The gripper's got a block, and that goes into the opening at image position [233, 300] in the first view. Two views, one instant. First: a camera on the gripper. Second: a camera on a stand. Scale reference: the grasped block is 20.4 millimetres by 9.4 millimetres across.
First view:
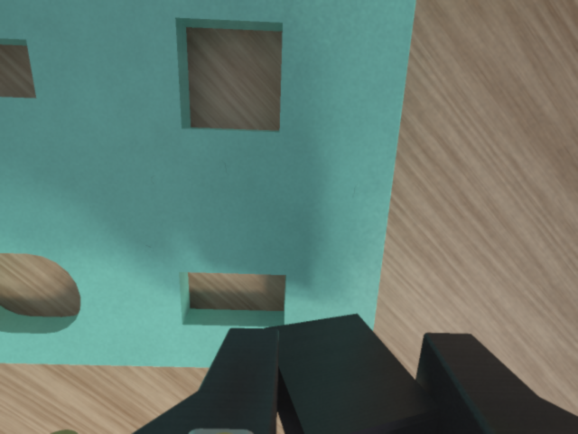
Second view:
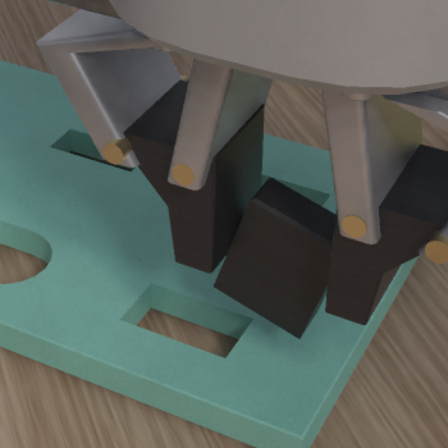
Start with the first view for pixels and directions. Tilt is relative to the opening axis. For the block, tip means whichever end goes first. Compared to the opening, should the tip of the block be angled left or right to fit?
Right.

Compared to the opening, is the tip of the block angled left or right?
Left.

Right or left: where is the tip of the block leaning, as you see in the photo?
left

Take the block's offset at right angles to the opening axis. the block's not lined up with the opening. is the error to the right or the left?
to the right

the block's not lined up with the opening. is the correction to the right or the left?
to the left

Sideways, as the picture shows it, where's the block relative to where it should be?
Too far right
